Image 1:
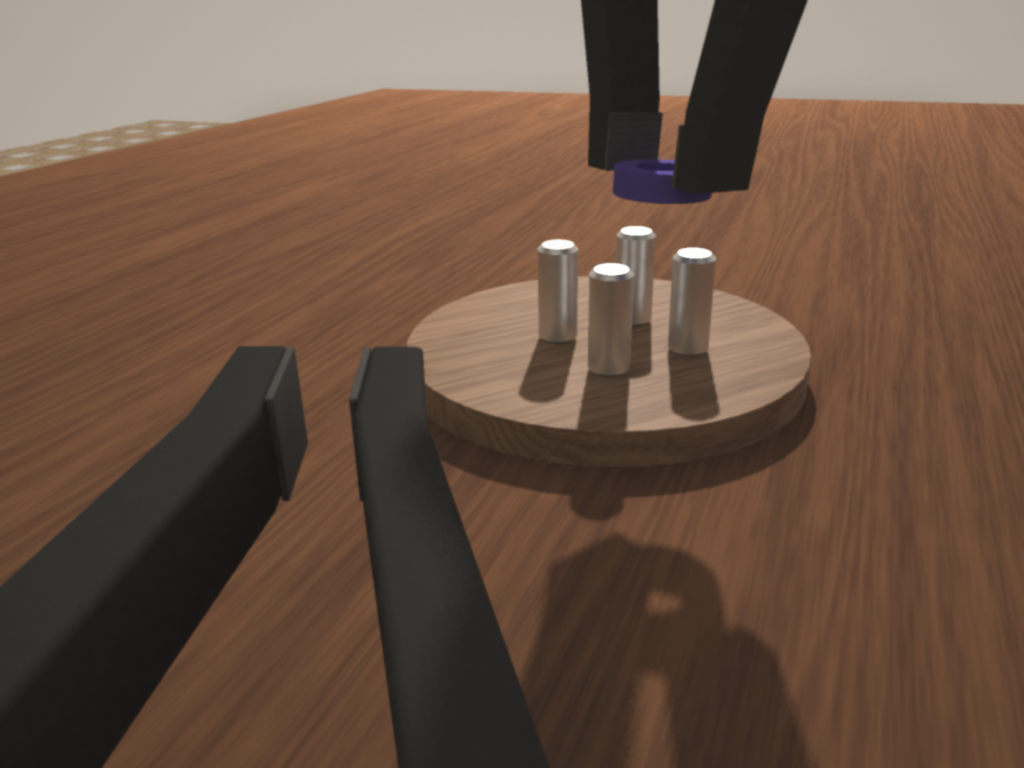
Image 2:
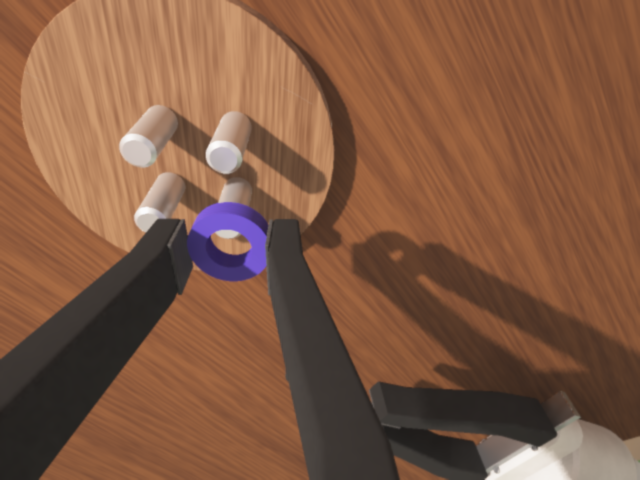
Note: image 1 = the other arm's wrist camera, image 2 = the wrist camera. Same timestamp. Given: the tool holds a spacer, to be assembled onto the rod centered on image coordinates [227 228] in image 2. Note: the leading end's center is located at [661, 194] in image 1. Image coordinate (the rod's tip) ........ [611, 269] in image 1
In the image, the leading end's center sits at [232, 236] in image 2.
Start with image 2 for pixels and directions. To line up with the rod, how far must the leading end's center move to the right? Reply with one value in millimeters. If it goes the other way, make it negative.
-3

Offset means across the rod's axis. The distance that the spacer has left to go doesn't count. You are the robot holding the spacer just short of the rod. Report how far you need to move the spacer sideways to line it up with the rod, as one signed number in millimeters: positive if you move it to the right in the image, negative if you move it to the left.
-3 mm

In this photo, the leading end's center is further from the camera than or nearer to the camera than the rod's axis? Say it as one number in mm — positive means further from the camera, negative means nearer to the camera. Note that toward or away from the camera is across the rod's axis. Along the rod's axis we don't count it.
-14

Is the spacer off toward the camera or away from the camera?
toward the camera

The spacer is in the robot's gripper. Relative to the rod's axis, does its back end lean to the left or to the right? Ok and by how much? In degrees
2° left

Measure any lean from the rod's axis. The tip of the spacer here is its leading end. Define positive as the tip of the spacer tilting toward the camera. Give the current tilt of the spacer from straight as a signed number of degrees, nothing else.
-3
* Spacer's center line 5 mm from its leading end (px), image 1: [662, 178]
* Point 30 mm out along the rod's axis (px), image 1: [614, 172]
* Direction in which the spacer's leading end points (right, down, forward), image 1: [-0.02, 0.92, 0.39]
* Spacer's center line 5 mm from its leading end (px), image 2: [230, 244]
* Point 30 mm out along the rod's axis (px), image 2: [213, 274]
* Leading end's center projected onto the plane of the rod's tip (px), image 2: [241, 204]
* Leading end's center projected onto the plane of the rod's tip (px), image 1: [657, 267]

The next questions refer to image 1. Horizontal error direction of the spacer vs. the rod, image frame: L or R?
R

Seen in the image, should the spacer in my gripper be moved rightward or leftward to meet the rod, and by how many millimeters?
Leftward, 14 mm
